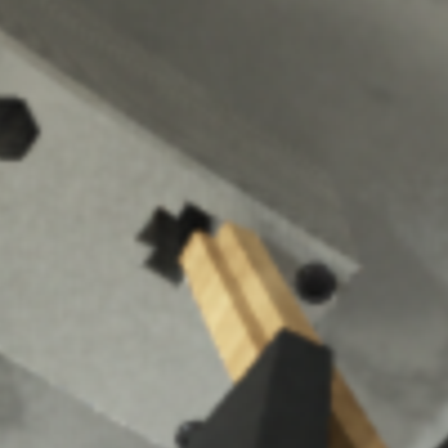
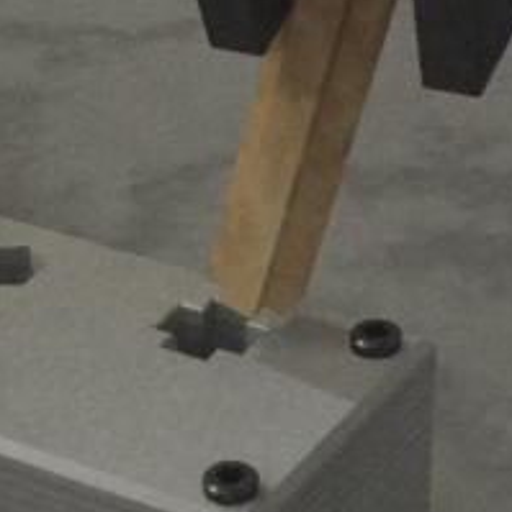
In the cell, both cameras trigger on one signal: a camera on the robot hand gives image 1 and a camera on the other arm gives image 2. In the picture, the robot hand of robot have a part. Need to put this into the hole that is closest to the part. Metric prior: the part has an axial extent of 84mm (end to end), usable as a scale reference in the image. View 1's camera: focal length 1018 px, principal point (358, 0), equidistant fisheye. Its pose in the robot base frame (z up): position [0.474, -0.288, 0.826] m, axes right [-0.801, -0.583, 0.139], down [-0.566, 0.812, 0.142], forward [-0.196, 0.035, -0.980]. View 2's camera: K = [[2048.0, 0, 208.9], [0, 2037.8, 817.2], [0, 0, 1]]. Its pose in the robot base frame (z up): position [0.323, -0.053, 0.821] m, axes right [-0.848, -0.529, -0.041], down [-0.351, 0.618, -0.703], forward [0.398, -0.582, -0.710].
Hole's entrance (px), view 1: (183, 245)
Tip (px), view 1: (220, 255)
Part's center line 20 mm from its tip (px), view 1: (260, 332)
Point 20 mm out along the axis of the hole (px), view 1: (179, 302)
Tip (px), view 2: (254, 290)
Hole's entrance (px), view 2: (210, 327)
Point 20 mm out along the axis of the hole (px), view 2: (203, 178)
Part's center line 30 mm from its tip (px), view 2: (315, 78)
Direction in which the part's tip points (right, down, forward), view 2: [-0.21, 0.58, 0.79]
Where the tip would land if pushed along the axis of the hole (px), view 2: (255, 323)
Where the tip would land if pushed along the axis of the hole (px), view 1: (220, 243)
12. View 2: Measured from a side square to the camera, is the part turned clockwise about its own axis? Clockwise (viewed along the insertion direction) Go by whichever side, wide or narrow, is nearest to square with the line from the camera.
Yes
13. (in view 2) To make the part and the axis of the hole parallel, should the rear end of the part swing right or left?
Left
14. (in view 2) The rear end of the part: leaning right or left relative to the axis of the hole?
Right
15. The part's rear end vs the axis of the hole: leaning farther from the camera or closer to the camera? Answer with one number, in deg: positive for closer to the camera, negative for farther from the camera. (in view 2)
8
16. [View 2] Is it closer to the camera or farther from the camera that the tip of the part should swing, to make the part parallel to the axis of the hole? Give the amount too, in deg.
Closer, 8 deg
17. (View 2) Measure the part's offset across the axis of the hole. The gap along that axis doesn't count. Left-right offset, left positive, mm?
-5.5 mm
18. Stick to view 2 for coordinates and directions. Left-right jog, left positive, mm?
5.5 mm
